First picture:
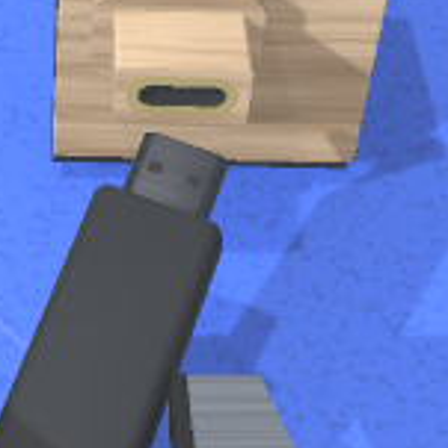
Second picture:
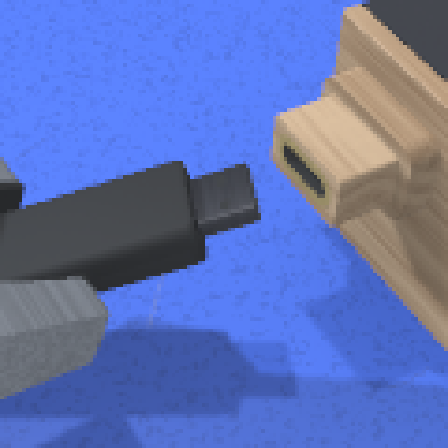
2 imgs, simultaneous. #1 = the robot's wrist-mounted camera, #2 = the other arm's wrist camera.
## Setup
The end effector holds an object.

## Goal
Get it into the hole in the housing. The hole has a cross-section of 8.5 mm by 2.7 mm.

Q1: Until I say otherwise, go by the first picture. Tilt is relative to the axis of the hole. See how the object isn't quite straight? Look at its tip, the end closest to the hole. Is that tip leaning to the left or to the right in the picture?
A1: Right
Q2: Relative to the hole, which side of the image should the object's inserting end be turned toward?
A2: Left
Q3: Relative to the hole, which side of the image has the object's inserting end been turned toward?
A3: Right
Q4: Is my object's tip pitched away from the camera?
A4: No.
